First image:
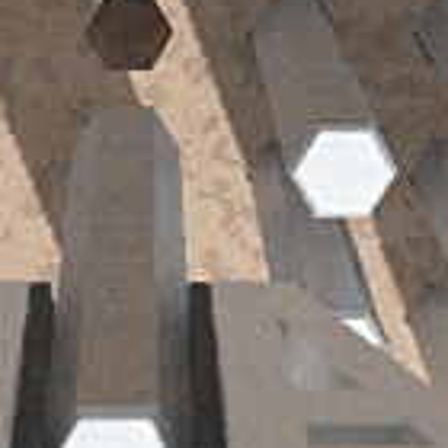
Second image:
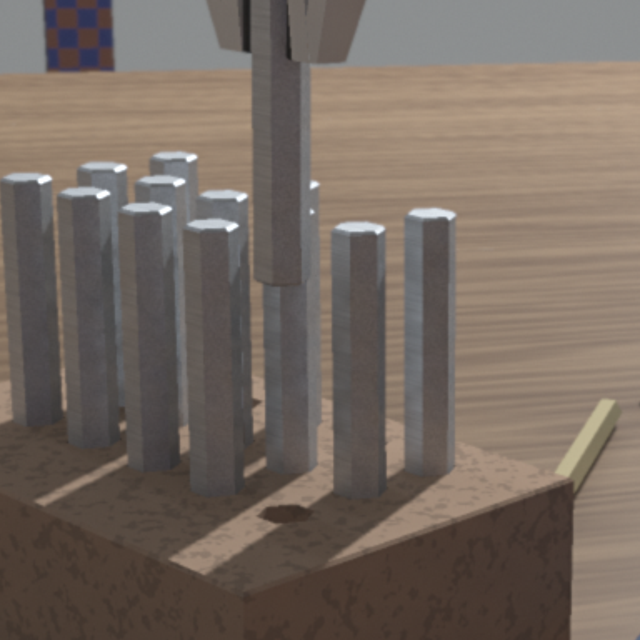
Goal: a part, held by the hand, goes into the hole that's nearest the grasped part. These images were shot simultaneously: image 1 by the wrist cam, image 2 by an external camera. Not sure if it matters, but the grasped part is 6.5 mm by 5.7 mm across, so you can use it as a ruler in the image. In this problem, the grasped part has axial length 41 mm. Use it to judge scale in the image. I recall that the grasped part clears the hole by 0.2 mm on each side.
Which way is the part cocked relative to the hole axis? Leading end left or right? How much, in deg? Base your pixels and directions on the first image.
right, 1°

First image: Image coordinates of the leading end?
[127, 147]

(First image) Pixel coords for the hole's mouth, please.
[129, 32]

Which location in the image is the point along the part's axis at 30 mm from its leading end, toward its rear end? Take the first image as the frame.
[120, 360]

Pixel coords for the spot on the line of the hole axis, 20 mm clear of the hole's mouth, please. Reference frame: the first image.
[129, 108]

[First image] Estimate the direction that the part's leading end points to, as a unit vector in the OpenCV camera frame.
[0.01, -0.19, 0.98]

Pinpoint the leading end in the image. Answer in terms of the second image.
[282, 281]

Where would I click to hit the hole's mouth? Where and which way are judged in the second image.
[285, 513]

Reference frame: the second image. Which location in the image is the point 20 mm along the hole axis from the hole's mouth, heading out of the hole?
[282, 350]

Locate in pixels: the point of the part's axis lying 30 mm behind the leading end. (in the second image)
[280, 15]

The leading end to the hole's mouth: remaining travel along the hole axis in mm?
28.2 mm

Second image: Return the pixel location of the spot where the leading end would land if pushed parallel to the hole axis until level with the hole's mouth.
[286, 514]

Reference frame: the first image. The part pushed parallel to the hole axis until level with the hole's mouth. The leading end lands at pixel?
[127, 32]

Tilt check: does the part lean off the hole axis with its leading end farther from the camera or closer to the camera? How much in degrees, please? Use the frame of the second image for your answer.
0°
